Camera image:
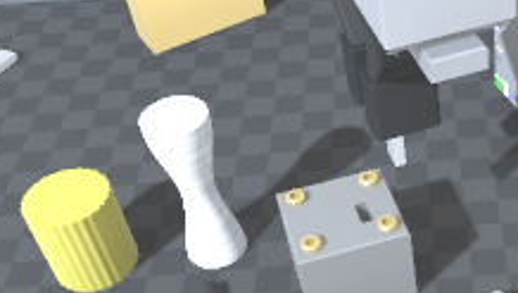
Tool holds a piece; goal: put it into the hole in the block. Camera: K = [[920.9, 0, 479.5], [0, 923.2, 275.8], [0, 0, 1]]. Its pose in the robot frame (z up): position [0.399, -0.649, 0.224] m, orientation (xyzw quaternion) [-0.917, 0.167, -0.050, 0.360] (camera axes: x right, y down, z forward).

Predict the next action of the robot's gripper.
Turn the piece 3° clockwise, as seen from its rear end. Move the piece 12 mm left and 8 mm towards the camera. Then slide it straight in.

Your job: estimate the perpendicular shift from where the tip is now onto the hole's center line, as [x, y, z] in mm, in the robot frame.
[-13.6, -5.2, 0.0]

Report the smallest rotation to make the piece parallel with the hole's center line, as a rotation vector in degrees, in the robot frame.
[0, 0, 0]

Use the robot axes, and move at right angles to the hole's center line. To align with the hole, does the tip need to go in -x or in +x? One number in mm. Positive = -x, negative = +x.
14

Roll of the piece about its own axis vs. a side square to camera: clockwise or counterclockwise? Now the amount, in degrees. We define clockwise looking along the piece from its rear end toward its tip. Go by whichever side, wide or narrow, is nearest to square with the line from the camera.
Hard to tell from this view: somewhere between 9° clockwise and 23° counterclockwise. I'd look again from closer, or from another side.

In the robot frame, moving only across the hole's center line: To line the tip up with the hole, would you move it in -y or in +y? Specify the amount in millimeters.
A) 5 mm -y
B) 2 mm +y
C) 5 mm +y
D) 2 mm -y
A
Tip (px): [397, 157]
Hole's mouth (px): [364, 212]
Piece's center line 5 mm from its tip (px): [395, 144]
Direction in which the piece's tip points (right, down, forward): [0.03, 0.68, 0.74]
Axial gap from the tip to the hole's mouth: 14 mm
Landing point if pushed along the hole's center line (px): [401, 190]
